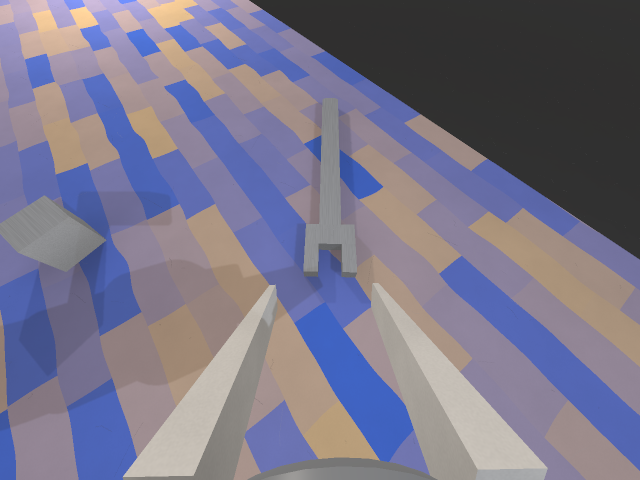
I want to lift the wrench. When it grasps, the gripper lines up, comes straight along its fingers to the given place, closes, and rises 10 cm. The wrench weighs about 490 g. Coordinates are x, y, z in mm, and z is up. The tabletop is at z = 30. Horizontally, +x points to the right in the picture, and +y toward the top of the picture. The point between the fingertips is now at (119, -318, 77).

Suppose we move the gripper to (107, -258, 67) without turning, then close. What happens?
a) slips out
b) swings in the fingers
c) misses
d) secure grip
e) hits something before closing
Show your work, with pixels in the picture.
Open fingertips: (269, 224) and (345, 223)
Their height above the table: 37 mm
Way in: clear.
Between the pads: nothing. They close 27 mm short of it.
Answer: c

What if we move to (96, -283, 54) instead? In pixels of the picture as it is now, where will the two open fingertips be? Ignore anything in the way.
(255, 260) and (331, 259)

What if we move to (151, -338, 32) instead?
(327, 341) and (406, 339)
